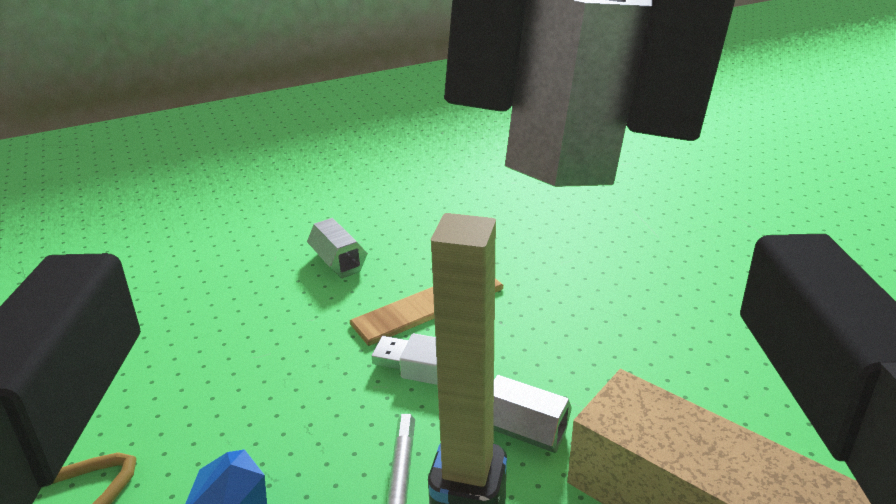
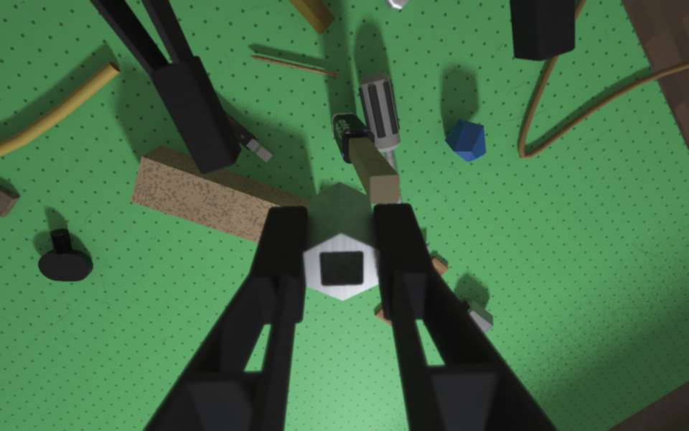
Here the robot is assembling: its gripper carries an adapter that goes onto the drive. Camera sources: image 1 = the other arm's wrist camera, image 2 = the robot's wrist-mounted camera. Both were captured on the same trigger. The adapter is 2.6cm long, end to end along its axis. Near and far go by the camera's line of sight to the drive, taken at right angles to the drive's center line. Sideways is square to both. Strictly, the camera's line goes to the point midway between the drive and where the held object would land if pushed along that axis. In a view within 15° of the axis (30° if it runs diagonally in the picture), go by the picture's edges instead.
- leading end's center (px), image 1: [561, 166]
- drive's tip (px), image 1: [463, 229]
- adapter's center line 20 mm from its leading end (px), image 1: [583, 36]
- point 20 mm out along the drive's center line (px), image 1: [462, 119]
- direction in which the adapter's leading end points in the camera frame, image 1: [-0.09, 0.88, 0.46]
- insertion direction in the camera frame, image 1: [0.03, 0.83, 0.55]
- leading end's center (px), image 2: [340, 211]
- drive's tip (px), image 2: [384, 189]
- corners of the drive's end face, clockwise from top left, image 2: [370, 176], [399, 174], [398, 202], [370, 204]
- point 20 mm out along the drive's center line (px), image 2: [400, 213]
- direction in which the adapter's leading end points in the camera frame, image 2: [-0.02, -0.50, 0.87]
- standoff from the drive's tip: 0.013 m
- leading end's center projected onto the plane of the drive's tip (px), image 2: [336, 195]
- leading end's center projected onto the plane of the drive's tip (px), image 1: [556, 236]

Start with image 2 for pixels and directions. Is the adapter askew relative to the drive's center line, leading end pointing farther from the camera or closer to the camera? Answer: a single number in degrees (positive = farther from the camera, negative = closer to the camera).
-5

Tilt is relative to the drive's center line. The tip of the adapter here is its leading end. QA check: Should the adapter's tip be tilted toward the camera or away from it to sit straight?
The tip should be tilted 5° away from the camera.

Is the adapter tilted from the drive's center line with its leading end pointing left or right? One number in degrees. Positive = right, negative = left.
7

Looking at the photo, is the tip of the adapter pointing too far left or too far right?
It's pointing too far right.

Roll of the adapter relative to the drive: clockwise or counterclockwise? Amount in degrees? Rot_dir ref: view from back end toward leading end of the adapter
0°

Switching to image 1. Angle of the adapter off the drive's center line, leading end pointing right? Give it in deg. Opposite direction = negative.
-6
